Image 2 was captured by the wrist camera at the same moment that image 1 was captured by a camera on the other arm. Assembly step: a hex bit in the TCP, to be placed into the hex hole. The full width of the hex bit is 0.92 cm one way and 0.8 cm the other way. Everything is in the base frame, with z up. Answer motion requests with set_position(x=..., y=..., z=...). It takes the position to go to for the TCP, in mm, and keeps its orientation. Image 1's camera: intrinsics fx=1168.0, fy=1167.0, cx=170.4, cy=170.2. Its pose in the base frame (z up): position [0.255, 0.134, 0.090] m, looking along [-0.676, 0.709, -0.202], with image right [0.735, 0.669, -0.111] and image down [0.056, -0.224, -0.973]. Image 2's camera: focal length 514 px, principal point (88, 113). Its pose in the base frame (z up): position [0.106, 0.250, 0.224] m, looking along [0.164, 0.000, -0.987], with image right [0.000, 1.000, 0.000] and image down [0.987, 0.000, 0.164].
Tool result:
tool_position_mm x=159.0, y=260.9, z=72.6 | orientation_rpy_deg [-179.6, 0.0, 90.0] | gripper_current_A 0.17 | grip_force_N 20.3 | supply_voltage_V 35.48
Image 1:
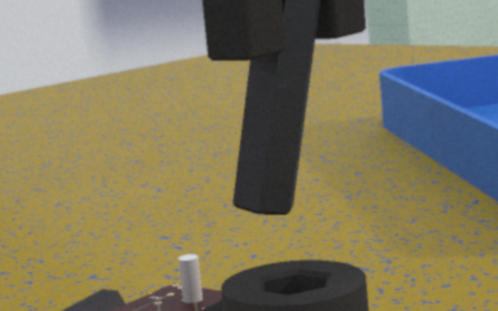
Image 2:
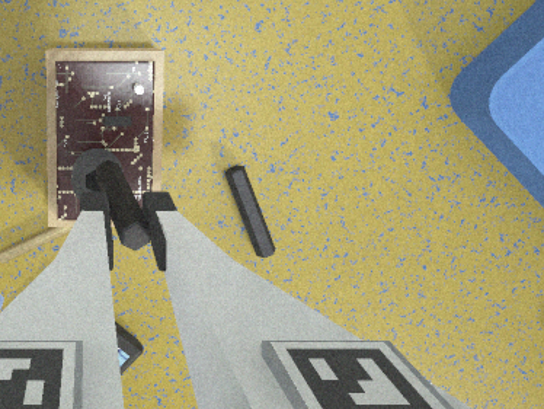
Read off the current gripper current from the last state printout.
0.17 A

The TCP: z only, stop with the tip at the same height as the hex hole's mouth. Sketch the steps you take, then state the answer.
Now at x=159.0, y=260.9, z=72.6
Move by x=0.0, y=0.0, z=-8.9
x: 159.0 + 0.0 = 159.0
y: 260.9 + 0.0 = 260.9
z: 72.6 - 8.9 = 63.7
Answer: set_position(x=159.0, y=260.9, z=63.7)
